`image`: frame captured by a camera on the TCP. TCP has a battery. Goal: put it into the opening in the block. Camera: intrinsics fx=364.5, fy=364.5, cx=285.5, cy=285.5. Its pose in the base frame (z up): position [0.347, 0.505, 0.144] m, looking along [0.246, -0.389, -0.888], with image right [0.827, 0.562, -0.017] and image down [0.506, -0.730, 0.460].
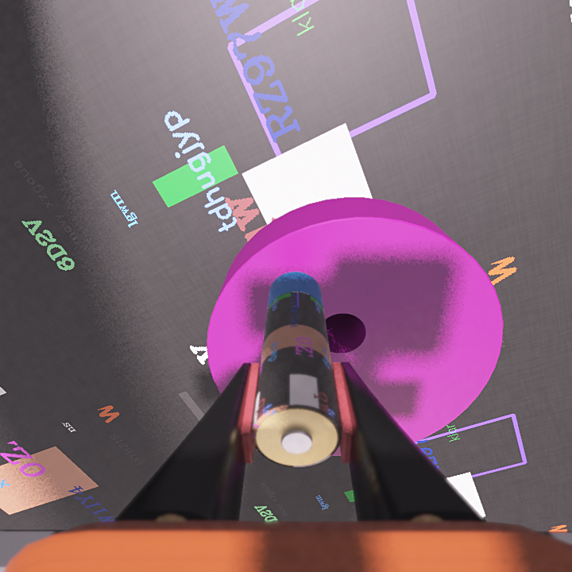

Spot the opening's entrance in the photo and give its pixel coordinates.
(341, 333)

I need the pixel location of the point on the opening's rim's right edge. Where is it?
(365, 331)

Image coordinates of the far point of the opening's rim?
(343, 353)

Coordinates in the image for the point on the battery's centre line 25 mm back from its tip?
(295, 329)

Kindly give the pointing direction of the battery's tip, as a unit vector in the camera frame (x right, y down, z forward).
[0.02, -0.46, 0.89]

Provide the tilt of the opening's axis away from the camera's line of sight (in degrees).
35.6

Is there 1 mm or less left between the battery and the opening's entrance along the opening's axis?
No

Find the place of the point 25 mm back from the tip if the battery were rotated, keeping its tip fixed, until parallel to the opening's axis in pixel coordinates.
(295, 329)

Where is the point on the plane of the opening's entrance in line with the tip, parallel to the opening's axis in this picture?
(294, 272)

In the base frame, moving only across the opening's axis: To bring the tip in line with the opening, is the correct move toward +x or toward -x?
+x

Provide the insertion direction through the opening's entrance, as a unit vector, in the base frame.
[0.00, 0.00, -1.00]

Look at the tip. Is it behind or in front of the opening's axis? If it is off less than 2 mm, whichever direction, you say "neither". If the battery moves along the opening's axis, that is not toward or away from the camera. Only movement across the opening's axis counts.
In front

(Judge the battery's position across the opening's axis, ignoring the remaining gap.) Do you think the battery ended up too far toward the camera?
Yes

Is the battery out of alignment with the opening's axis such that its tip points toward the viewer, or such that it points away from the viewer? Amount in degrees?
0.0°

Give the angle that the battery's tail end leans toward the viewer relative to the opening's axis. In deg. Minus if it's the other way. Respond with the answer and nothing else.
0.0

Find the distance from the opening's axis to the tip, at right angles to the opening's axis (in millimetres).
41
